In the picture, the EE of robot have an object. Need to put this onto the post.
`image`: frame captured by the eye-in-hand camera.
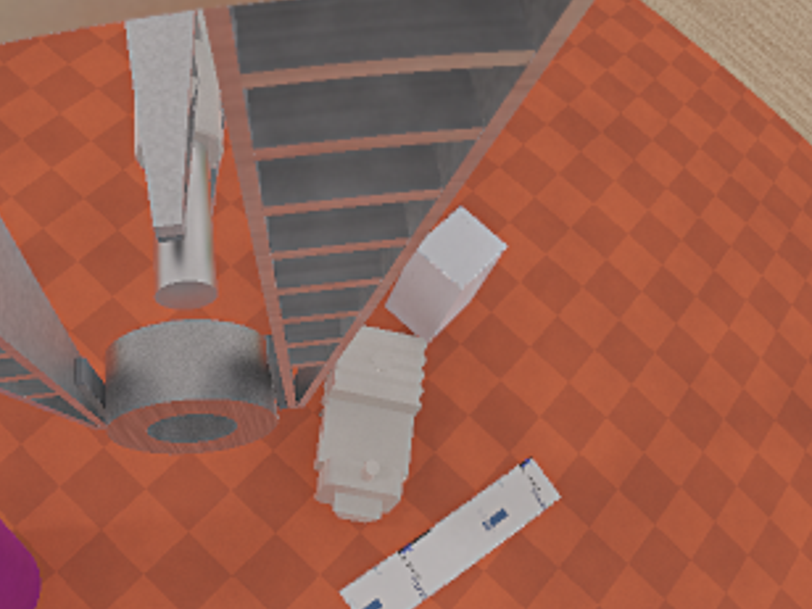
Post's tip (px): (186, 295)
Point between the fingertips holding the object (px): (197, 407)
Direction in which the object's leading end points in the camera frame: [-0.10, -0.93, 0.35]
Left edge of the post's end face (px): (154, 297)

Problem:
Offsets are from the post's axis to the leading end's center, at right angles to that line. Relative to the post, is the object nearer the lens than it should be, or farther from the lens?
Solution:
Farther

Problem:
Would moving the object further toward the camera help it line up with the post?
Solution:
Yes

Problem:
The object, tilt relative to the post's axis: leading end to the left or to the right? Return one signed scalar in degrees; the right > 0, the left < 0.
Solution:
0
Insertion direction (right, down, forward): [-0.10, -0.93, 0.35]
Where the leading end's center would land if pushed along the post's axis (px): (184, 308)
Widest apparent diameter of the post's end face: 63 px
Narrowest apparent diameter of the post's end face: 29 px
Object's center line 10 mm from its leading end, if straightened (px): (190, 404)
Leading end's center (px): (187, 354)
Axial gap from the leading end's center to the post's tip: 10 mm
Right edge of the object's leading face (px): (270, 349)
